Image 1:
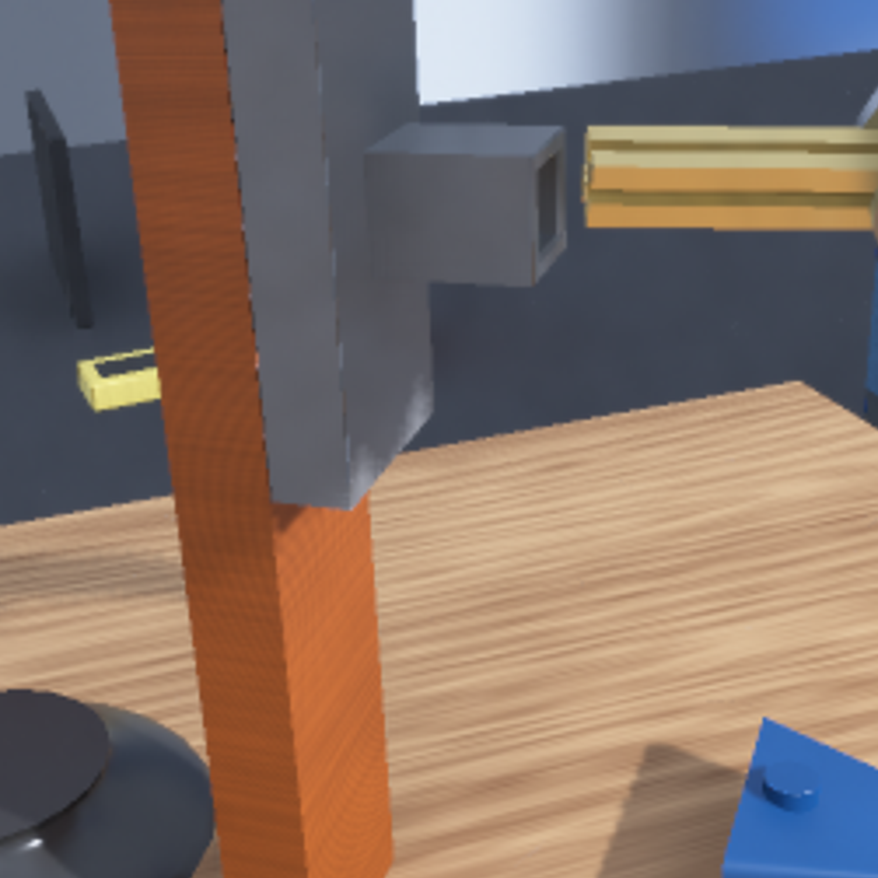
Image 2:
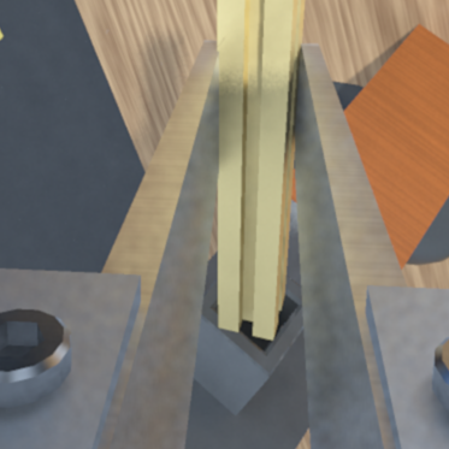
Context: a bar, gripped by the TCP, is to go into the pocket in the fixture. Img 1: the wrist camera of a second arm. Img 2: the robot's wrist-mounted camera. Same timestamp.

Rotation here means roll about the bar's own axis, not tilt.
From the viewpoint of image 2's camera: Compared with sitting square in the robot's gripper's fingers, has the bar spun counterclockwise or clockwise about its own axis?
Clockwise

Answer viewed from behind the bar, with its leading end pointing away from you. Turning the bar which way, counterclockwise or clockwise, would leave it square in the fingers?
Counterclockwise
